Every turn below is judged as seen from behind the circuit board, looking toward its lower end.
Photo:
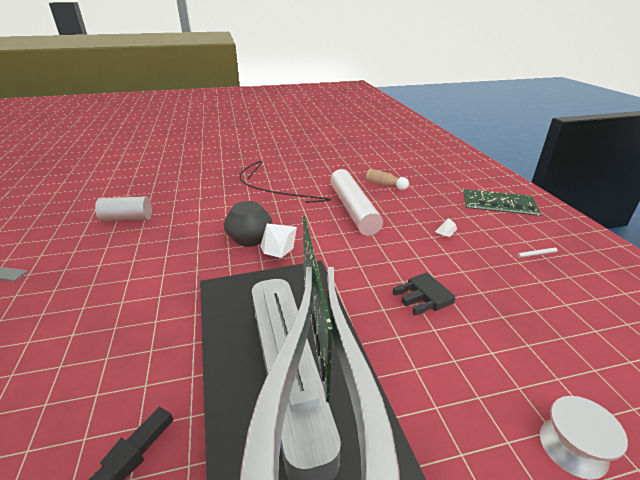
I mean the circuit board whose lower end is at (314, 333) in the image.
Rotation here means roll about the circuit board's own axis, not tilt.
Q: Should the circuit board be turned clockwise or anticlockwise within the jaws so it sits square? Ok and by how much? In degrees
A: Clockwise, 9°
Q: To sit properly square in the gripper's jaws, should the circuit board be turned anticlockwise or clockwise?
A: Clockwise
